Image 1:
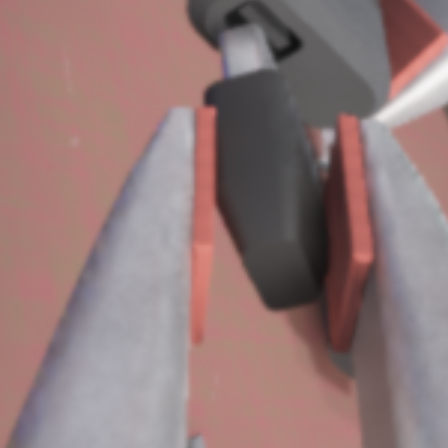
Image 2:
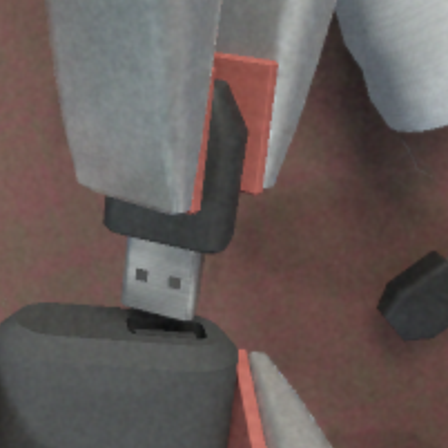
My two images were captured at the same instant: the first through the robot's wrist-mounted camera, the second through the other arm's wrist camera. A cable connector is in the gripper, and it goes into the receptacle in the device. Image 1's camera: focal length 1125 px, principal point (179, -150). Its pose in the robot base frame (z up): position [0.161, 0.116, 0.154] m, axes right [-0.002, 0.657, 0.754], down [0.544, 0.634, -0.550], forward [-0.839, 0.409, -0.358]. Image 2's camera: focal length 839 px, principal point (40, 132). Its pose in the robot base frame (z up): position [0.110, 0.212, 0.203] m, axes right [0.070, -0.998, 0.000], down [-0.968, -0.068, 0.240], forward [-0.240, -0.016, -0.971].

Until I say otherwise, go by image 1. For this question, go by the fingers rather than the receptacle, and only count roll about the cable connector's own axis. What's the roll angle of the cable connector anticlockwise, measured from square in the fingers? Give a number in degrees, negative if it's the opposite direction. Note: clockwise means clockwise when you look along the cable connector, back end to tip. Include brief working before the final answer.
Across its tip, its midline runs from (228, 63) to (270, 51)
Square in the fingers, that would run from (227, 56) to (270, 57)
So it's rolled about 22° anticlockwise
Answer: +22

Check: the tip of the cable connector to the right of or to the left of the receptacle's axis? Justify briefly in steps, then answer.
Tip at (249, 57), receptacle at (263, 31)
Gap along the axis ≈ 1.8 mm
Pushed straight in, it lands at (248, 46)
Its miss has a component of 15.5 px to the left
Scale that way ≈ 8.3 px/mm
Offset = 15.5 / 8.3 = 1.9 mm
Answer: Left

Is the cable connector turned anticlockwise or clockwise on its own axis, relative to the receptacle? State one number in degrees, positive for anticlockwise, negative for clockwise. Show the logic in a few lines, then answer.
Across its tip, its midline runs from (228, 63) to (270, 51)
Matched to the receptacle, that would run from (231, 68) to (266, 45)
So it's rolled about 21° clockwise
Answer: -21

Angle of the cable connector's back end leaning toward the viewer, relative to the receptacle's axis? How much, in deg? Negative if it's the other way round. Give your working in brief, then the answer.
If it were straight, the cable connector would be seen about 45° from end-on
It's seen about 42° from end-on
Its back end leans 45 - 42 = 3° toward the viewer, so its tip points away from the viewer
Answer: +3

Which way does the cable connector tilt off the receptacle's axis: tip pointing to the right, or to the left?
Left

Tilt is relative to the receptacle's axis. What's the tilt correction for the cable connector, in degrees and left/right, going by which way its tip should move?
5° right

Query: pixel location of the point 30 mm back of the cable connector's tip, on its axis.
(280, 264)

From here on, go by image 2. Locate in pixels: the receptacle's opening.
(166, 327)

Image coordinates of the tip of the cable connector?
(158, 305)

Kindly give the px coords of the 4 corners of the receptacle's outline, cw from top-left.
(125, 316), (201, 322), (208, 340), (128, 334)

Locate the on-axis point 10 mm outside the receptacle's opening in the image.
(173, 256)

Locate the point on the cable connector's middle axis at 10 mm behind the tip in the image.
(167, 238)

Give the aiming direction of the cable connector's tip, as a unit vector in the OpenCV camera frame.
[-0.06, 0.95, 0.30]

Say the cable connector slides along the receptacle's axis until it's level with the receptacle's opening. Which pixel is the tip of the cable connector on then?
(157, 318)

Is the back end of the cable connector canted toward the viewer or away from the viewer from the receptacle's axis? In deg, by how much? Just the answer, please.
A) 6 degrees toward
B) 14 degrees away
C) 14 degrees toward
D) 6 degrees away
A

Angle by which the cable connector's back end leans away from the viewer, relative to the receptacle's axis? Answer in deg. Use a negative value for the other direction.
-6
